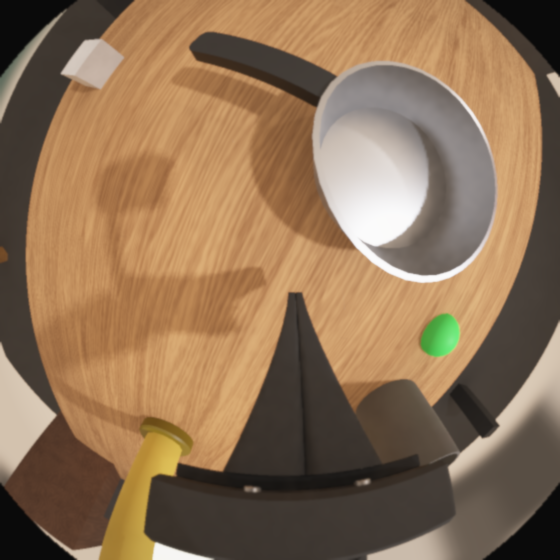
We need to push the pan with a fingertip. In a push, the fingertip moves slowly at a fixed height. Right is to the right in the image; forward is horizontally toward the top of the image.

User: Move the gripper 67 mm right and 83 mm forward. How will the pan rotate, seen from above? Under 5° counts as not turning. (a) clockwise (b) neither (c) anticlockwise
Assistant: b
